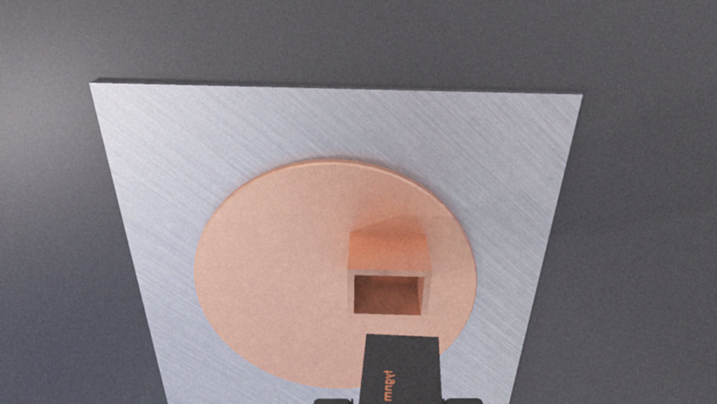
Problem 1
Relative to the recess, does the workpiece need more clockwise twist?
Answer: Yes.
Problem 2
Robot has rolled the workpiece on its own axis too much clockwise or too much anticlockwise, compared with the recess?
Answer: anticlockwise
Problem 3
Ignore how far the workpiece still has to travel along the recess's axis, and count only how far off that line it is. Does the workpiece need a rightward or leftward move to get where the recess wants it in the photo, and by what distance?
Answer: Leftward, 3 mm
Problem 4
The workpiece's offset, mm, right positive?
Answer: 3 mm
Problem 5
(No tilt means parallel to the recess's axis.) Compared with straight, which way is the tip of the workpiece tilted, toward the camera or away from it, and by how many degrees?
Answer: Toward the camera, 2.9°
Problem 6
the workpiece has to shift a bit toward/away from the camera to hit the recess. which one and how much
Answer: toward, 7 mm
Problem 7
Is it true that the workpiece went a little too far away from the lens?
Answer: Yes
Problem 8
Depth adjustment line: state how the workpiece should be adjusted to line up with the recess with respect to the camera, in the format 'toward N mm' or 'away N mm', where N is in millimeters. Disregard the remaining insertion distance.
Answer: toward 7 mm
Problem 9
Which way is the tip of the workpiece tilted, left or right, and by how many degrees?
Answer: Right, 4.3 degrees
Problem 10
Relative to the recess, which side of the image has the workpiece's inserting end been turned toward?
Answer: Right
